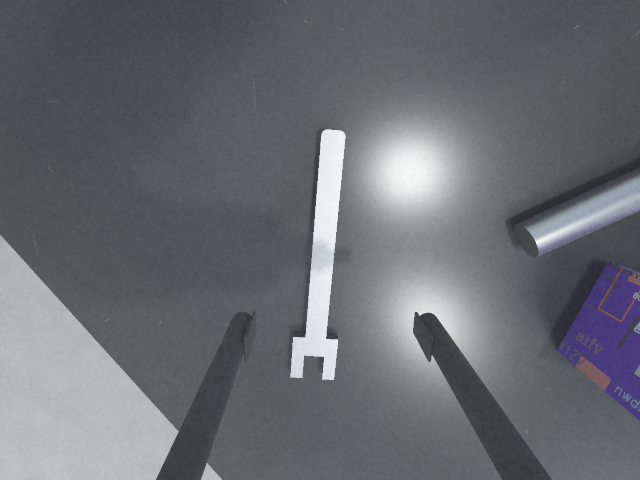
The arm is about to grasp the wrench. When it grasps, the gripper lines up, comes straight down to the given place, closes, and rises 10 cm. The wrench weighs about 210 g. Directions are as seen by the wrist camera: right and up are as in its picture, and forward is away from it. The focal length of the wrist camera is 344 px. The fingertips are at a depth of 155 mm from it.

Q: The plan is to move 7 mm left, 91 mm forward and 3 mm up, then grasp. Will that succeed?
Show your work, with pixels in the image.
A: Open fingertips: (270, 286) and (370, 287)
Their height above the table: 4 mm
Way in: clear.
The fingers overlap it by 5 mm from their tips.
Width at the pads: 15 mm
Once gripped, the pads press on it head-on.
Weight: about 210 g
Center of mass: (320, 275), 8 mm horizontally from the middle of where it's gripped
The pads can hold that.
Answer: Yes.

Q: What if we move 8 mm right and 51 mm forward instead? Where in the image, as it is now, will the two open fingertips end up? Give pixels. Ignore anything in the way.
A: (285, 301) and (404, 301)

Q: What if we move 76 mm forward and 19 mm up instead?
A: (277, 266) and (382, 267)

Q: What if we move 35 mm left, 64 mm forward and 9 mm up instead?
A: (220, 284) and (332, 284)

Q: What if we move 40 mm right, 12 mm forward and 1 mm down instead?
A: (343, 316) and (488, 317)

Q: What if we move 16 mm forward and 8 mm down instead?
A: (262, 329) and (405, 330)

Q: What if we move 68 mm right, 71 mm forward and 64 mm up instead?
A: (379, 197) and (487, 199)

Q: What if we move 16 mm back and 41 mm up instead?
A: (248, 227) and (424, 229)
